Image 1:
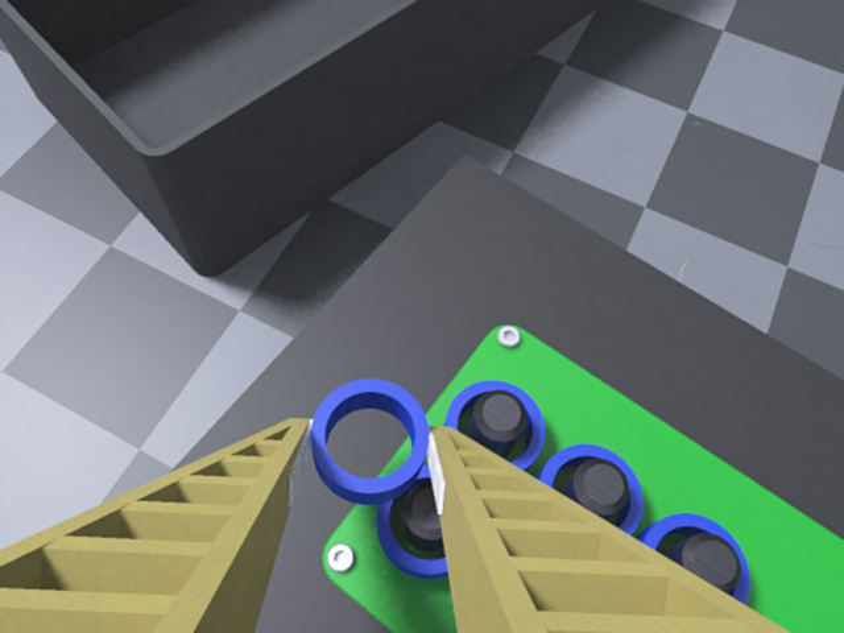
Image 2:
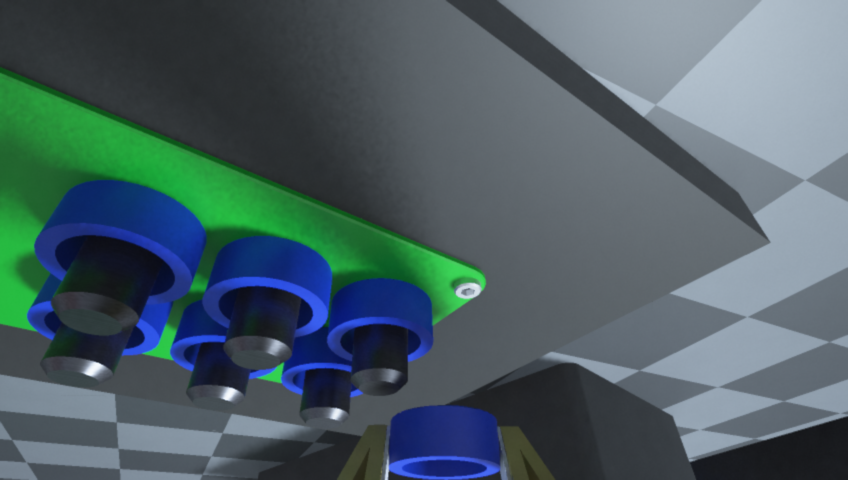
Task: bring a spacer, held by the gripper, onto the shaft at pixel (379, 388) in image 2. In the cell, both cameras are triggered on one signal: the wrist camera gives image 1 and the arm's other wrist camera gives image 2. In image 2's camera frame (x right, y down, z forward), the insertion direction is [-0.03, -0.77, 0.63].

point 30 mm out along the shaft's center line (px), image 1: (442, 476)
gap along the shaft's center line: 3.9 mm
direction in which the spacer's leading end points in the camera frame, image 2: [0.01, -0.80, 0.61]
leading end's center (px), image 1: (369, 449)
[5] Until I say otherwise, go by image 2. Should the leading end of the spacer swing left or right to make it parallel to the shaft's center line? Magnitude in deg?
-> left, 2 deg
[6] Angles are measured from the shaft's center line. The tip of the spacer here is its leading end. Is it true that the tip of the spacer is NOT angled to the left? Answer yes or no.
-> yes
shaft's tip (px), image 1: (432, 508)
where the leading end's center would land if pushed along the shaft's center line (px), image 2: (442, 405)
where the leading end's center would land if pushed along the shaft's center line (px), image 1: (369, 453)
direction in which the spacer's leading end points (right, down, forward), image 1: [-0.07, 0.49, 0.87]
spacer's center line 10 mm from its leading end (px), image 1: (370, 434)
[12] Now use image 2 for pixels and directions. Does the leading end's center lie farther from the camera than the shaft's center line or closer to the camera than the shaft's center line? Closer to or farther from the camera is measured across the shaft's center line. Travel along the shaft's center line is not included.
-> farther
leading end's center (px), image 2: (443, 421)
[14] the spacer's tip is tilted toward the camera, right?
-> yes
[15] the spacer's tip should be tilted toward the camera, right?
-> no
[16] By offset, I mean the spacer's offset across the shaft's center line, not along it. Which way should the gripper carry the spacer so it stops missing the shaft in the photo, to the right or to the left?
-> It should carry it to the left.
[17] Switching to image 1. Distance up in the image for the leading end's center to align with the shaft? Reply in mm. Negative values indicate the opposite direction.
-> -12.5
